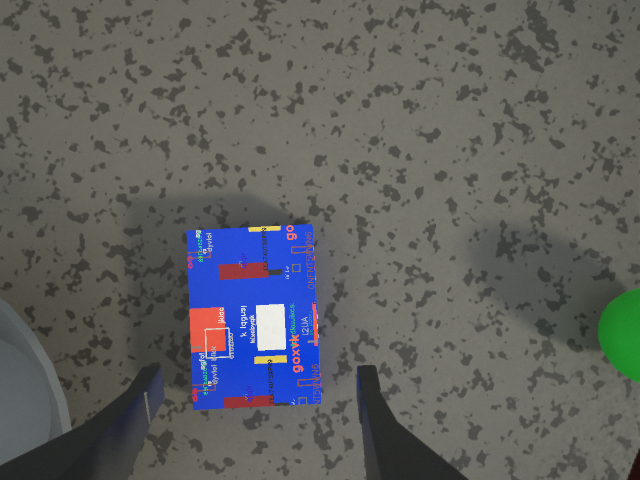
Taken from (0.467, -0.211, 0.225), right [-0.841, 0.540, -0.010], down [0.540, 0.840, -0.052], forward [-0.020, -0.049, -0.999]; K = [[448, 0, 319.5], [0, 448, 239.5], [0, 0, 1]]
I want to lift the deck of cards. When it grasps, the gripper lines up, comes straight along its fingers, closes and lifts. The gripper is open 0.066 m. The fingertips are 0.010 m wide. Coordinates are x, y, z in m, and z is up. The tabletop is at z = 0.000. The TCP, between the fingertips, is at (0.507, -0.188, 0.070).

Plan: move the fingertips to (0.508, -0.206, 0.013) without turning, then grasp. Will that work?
Yes.

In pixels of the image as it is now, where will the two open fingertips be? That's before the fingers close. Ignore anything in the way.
(186, 320) and (327, 319)
